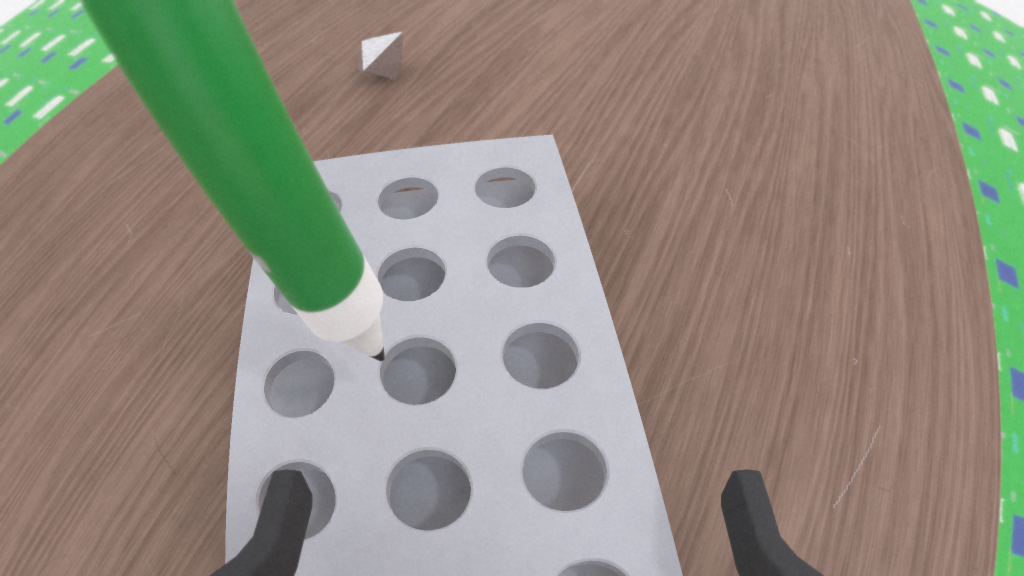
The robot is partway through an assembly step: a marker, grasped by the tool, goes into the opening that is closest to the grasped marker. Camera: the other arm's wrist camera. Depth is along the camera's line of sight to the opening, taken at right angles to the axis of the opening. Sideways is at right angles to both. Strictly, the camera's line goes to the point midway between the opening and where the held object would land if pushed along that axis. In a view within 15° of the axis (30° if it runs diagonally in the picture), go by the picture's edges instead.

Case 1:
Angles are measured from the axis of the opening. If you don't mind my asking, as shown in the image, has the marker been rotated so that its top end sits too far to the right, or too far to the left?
Its top end sits 8.7° too far to the left.

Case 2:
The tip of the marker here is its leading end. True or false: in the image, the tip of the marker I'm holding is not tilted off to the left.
True

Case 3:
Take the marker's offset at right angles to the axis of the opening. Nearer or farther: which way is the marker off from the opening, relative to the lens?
Nearer

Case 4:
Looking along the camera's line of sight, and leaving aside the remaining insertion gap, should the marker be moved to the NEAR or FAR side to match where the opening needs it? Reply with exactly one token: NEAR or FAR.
FAR

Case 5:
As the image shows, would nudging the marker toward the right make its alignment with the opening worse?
No

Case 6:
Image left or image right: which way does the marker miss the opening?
Image left
